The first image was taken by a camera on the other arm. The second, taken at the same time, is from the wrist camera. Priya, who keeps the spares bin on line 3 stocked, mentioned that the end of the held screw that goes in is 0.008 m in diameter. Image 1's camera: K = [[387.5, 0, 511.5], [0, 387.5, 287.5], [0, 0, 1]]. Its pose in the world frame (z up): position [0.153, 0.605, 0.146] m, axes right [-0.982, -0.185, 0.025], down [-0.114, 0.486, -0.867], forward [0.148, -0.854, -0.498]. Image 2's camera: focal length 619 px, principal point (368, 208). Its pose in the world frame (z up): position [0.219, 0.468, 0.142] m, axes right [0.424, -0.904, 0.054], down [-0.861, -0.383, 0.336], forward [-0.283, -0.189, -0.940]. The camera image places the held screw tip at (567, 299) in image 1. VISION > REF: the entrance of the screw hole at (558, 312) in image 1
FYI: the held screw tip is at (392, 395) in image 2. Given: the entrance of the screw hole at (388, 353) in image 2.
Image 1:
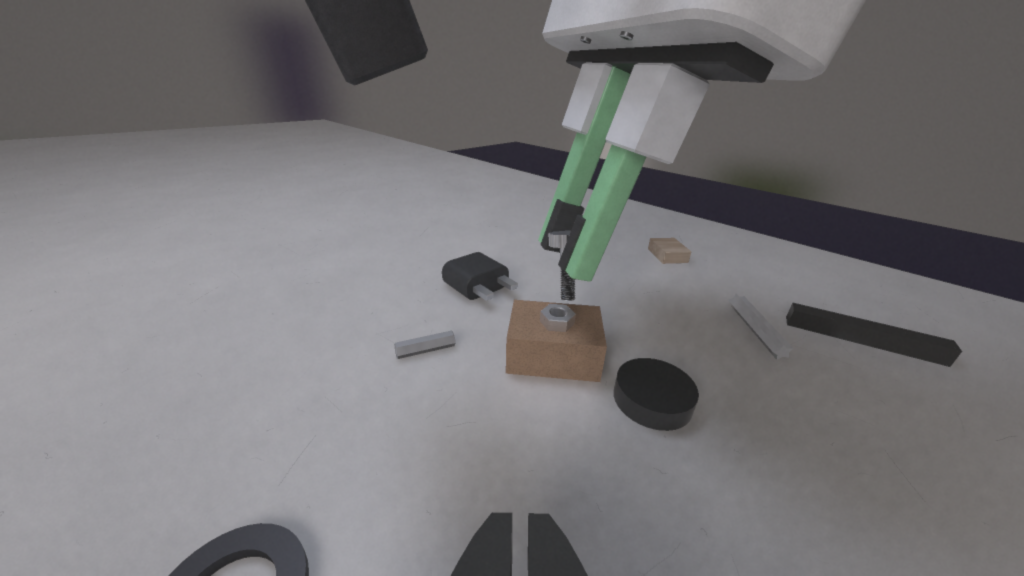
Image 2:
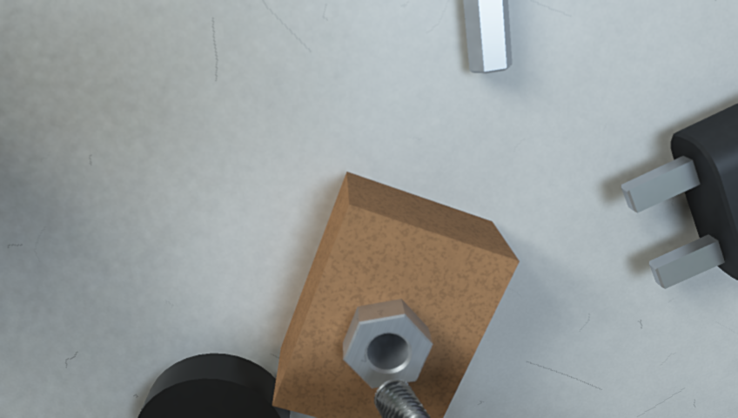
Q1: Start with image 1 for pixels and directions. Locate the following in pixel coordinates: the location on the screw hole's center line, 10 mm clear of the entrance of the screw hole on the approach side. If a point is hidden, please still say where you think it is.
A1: (559, 296)
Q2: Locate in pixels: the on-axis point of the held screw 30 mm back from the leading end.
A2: (567, 243)
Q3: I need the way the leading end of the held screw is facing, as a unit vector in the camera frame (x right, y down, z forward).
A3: [0.04, 0.97, 0.26]
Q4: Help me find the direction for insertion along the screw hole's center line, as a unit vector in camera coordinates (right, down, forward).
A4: [-0.03, 0.87, 0.50]
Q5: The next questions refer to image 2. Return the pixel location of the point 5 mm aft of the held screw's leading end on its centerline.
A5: (401, 410)
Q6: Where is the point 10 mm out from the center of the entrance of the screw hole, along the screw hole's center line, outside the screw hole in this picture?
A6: (392, 381)
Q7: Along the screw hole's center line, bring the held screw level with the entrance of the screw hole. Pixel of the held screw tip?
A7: (389, 373)
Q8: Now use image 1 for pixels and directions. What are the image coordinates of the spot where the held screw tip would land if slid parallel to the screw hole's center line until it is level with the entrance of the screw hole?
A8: (566, 310)
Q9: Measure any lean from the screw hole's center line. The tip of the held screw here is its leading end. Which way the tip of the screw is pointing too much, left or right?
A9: It points too much to the right.
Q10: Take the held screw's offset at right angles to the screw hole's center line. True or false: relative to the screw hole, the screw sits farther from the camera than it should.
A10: True
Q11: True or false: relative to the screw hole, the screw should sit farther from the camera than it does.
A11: False
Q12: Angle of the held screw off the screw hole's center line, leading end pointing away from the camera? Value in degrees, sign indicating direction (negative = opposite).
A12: -14
